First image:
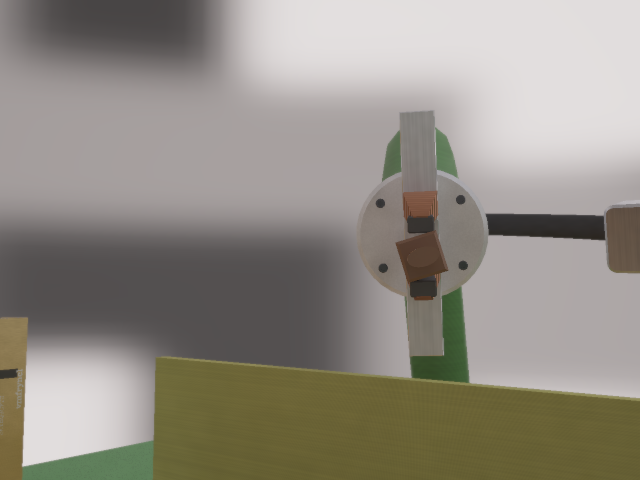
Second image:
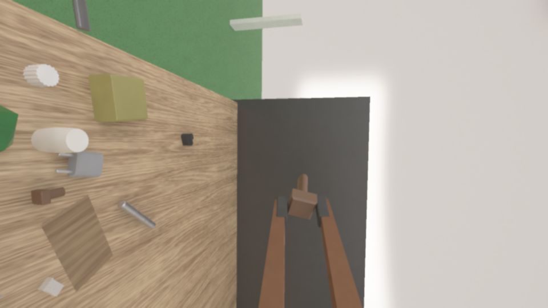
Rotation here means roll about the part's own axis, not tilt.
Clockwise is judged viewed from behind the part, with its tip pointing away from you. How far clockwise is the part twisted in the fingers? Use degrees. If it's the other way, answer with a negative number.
+15
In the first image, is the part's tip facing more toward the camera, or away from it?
Toward
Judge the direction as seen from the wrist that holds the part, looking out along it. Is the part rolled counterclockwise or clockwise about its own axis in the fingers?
Clockwise
